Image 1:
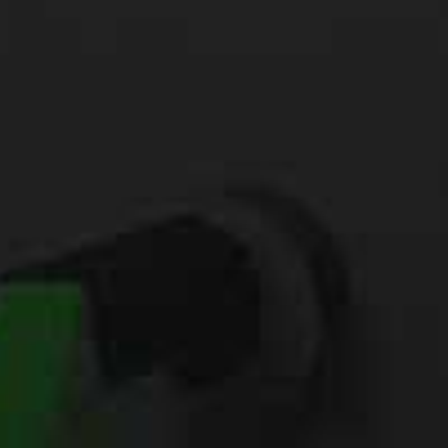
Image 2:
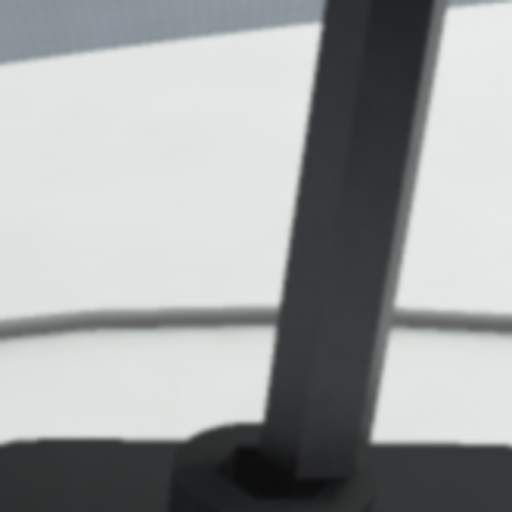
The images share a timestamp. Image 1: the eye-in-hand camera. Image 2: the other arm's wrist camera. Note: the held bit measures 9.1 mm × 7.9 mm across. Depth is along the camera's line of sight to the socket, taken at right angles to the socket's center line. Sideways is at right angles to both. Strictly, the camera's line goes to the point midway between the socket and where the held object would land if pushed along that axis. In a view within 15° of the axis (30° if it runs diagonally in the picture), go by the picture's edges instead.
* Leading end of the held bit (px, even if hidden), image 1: [193, 279]
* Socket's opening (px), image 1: [197, 320]
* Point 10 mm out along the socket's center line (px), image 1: [150, 346]
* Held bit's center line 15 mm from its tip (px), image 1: [117, 312]
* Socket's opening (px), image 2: [274, 471]
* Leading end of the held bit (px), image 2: [313, 458]
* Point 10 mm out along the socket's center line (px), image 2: [290, 360]
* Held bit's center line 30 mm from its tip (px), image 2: [370, 101]
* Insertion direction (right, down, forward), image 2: [-0.14, 0.88, 0.46]
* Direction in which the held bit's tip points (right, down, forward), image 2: [-0.15, 0.88, 0.45]
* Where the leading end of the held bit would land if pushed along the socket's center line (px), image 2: [310, 472]
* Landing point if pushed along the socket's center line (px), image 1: [199, 276]
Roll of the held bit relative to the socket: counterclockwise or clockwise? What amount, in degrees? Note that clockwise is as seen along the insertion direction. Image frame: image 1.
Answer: 0 deg
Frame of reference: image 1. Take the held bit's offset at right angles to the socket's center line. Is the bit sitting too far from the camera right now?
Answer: No
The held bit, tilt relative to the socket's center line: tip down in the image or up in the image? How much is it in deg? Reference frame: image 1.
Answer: Down, 1 deg
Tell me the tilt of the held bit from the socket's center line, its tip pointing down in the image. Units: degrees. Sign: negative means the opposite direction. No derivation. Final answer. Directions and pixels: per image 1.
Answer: +1
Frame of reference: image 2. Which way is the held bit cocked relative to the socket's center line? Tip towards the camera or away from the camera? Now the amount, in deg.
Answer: Towards, 1 deg
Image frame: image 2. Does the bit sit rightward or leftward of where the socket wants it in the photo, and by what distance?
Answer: Rightward, 2.9 mm
